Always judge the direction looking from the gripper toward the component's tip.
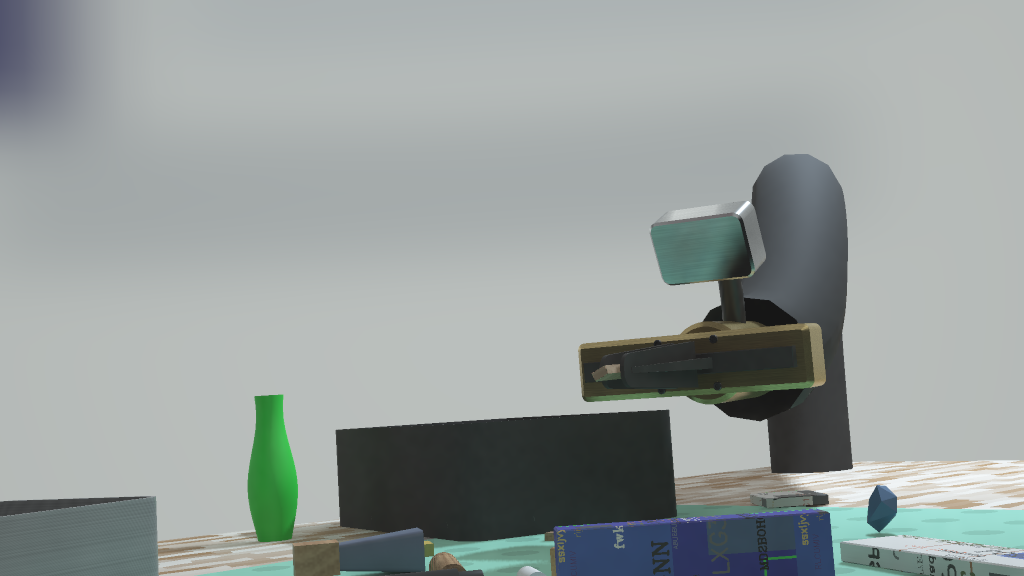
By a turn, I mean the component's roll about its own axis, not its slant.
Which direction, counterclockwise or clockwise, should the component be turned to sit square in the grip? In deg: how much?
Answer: 24° counterclockwise
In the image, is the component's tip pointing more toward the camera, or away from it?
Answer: Toward
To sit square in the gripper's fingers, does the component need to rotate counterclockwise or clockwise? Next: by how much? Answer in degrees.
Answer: 24° counterclockwise
